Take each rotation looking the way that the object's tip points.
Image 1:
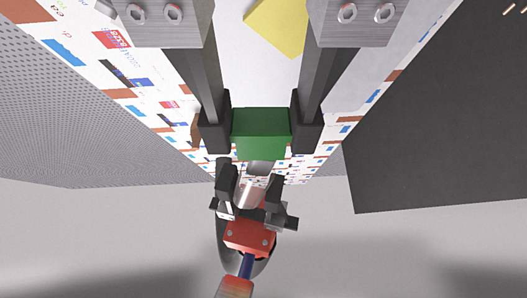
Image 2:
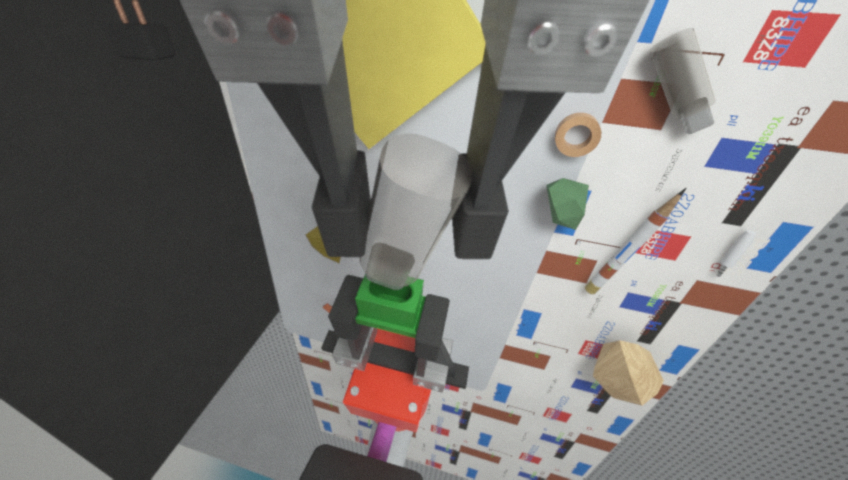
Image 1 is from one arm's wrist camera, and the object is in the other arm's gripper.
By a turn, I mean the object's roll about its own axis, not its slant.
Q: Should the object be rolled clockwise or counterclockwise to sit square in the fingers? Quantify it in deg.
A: counterclockwise, 15 degrees

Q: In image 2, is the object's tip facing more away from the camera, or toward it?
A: away

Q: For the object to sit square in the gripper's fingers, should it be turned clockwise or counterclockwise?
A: counterclockwise
